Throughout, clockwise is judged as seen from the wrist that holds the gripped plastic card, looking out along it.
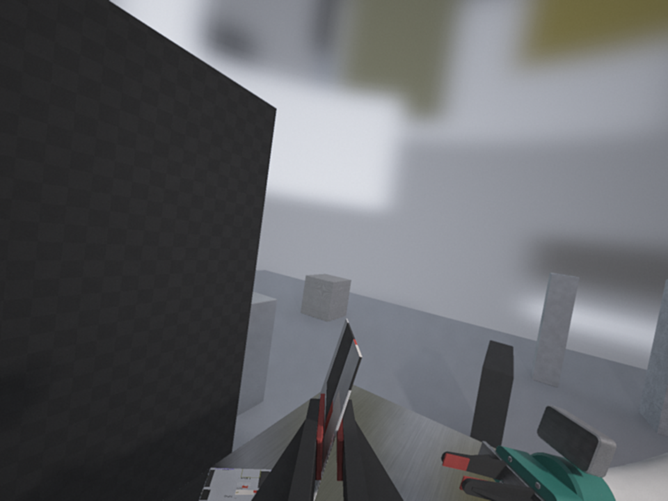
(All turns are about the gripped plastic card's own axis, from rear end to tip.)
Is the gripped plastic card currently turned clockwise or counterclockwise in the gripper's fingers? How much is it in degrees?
Clockwise, 18.1°
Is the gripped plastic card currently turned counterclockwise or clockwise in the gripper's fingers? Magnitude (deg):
Clockwise, 18.1°
